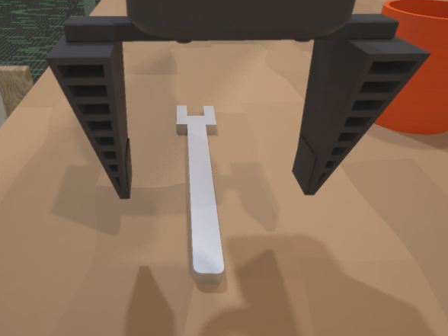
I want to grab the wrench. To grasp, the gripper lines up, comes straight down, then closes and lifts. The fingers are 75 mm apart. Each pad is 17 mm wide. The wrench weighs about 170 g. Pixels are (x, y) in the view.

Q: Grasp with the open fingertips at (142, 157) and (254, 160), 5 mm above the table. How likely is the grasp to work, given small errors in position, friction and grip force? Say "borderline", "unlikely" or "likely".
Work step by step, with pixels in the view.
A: Way in: clear.
The fingers overlap it by 3 mm from their tips.
Width at the pads: 13 mm
Once gripped, the pads press on it head-on.
Weight: about 170 g
Center of mass: (198, 161), 2 mm horizontally from the middle of where it's gripped
The pads can hold that.
Answer: likely
